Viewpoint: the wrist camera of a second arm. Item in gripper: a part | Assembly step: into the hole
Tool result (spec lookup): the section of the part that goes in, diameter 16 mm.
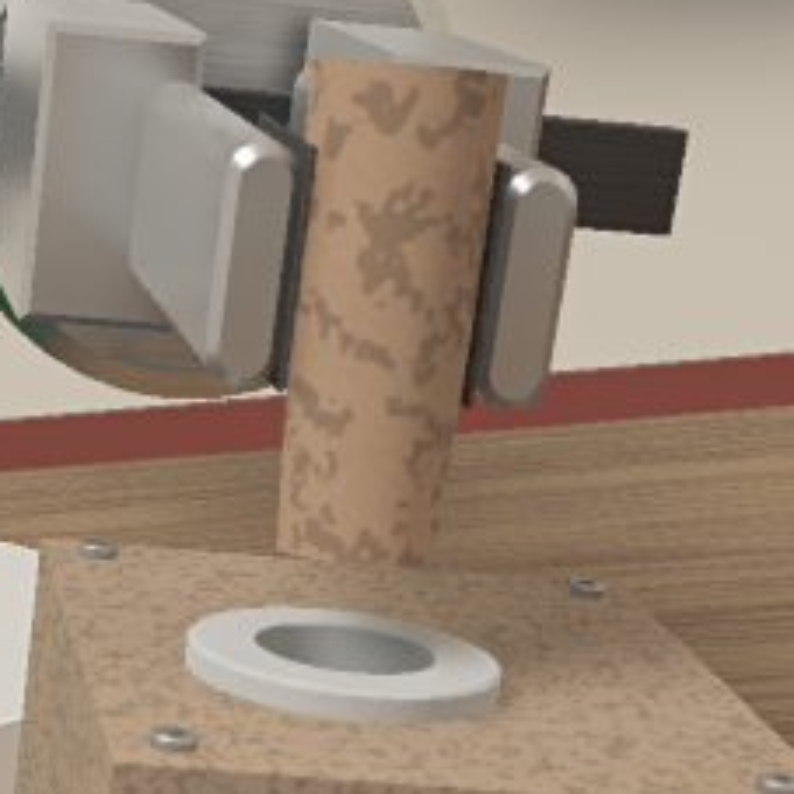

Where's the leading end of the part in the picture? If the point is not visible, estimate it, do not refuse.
[355, 554]
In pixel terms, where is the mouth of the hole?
[345, 648]
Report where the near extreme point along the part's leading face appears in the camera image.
[353, 563]
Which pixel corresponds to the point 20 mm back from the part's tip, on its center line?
[380, 329]
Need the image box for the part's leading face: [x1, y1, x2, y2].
[276, 543, 433, 566]
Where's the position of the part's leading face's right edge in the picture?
[433, 562]
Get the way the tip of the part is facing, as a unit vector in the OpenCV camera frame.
[-0.08, 0.96, 0.27]
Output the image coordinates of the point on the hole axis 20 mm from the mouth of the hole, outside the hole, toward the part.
[377, 430]
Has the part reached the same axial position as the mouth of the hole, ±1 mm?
no
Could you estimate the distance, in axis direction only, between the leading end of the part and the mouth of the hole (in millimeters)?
8.3
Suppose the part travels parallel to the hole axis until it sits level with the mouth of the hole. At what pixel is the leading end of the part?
[342, 644]
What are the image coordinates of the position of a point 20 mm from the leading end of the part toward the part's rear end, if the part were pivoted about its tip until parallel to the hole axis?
[387, 332]
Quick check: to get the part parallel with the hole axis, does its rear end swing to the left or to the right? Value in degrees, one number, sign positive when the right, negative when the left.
+2
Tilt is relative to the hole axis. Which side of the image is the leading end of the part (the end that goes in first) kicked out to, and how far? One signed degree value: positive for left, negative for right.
-2°
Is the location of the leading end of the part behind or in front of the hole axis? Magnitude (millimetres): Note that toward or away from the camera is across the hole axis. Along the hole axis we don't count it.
1.5 mm behind
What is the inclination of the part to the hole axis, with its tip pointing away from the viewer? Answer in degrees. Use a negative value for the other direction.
-6
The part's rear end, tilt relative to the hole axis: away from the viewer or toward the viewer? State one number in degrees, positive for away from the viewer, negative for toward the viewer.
+6
